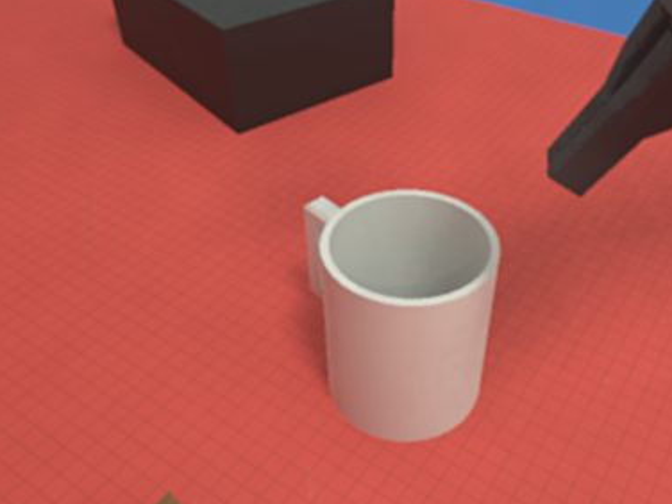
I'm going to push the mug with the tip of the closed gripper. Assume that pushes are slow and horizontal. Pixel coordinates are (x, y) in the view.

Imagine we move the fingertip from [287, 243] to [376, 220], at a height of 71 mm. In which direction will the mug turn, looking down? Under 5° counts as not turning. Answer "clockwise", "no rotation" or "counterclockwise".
clockwise
